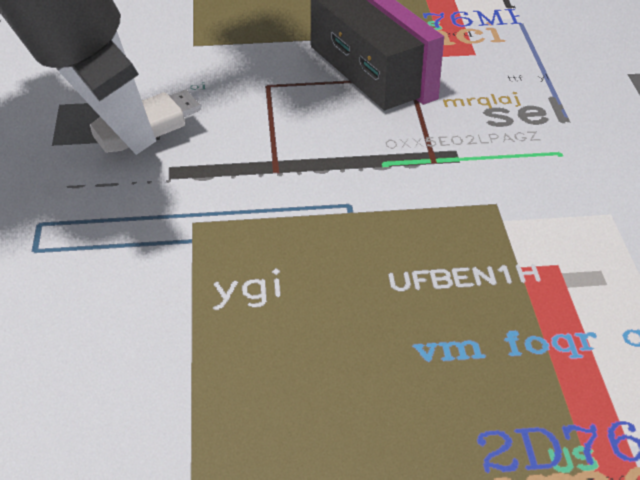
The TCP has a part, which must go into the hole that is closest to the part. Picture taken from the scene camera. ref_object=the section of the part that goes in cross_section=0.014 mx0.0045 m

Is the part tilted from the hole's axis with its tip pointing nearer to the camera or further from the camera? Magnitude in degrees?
Nearer, 2°
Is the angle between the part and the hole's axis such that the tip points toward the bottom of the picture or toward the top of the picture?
Up
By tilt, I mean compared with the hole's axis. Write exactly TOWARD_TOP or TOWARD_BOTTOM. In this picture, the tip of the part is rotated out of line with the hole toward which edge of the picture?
TOWARD_TOP
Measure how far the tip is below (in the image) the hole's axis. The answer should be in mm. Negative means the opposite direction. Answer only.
3
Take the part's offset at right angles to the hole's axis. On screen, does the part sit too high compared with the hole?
No
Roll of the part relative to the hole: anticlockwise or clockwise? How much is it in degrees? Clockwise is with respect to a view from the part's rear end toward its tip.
Anticlockwise, 1°
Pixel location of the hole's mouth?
(340, 44)
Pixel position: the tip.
(194, 101)
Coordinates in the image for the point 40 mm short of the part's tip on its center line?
(106, 134)
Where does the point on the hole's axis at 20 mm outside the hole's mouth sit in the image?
(302, 57)
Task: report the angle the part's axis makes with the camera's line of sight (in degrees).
73°
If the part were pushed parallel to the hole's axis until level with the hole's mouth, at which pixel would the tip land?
(340, 53)
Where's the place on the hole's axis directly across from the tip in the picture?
(193, 92)
